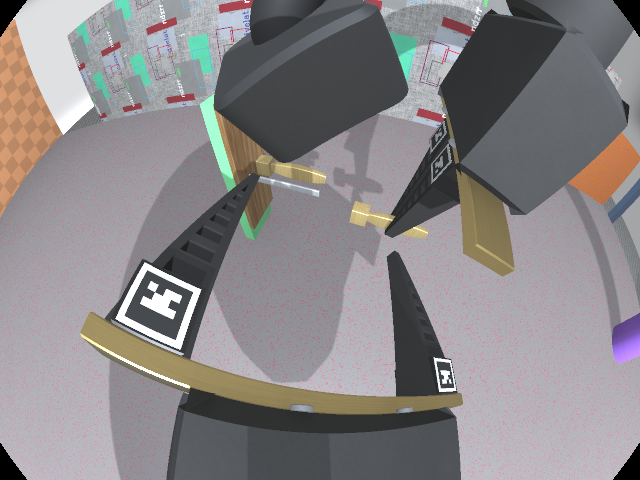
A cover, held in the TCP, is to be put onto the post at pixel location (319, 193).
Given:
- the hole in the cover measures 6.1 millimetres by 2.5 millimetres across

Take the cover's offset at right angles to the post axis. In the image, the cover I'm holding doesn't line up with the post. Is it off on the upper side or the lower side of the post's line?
lower

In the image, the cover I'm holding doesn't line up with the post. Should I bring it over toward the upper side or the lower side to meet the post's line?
upper
